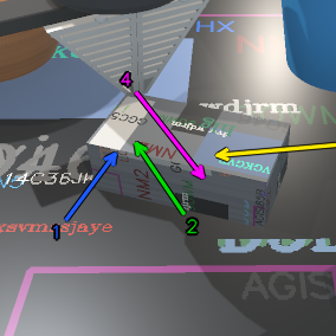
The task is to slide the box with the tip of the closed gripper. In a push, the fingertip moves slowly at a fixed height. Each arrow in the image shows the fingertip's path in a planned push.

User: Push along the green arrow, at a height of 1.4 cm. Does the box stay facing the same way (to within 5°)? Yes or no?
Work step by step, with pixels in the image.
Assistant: The push goes from (183, 213) to (136, 143).
In the image, it goes mostly up.
The center of mass is at (192, 156). Projected to the push's height, it's at (192, 151).
The push's line passes left of the center of mass.
Pushing up, left of the center of mass, turns it clockwise.
Answer: No
